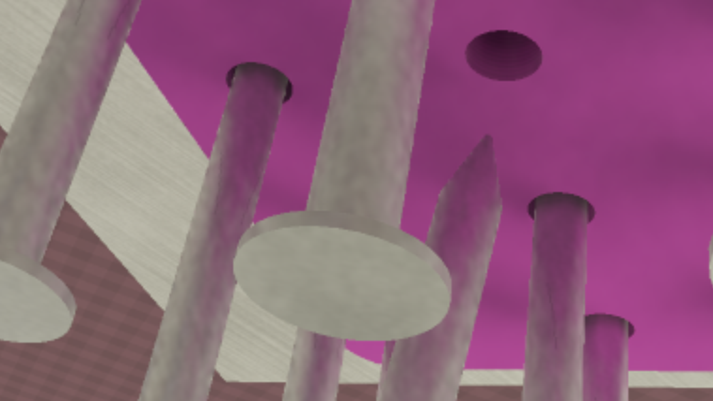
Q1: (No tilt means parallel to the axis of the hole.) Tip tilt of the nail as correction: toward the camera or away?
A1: As correction, the tip should be tilted 7° toward the camera.
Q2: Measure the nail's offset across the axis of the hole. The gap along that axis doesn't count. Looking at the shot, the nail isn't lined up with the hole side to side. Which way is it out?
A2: Left
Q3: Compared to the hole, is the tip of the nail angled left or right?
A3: Right.
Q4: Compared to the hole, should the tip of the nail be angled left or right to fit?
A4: Left.
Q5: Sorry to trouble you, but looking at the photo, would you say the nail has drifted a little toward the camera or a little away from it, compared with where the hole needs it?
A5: away
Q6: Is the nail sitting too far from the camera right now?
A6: Yes
